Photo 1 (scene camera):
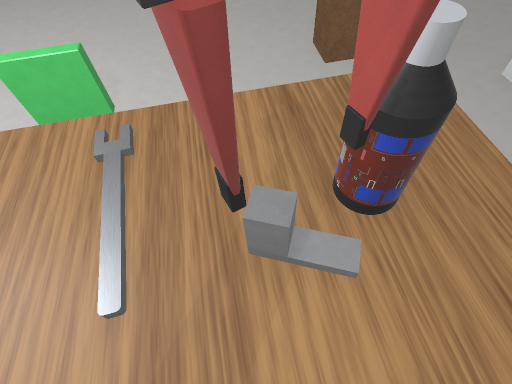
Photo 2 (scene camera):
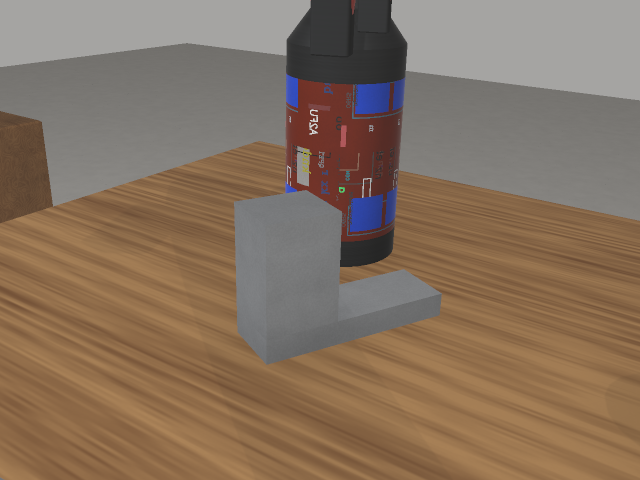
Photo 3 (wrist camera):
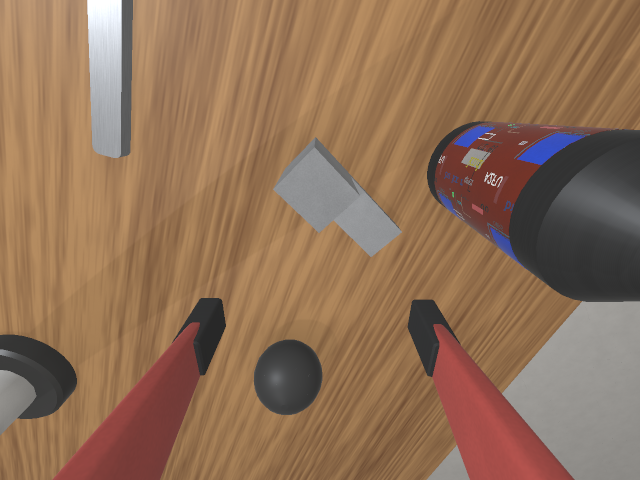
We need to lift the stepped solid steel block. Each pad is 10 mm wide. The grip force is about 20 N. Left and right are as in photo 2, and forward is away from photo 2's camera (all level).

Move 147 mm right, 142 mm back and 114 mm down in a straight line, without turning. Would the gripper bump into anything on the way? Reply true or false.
true
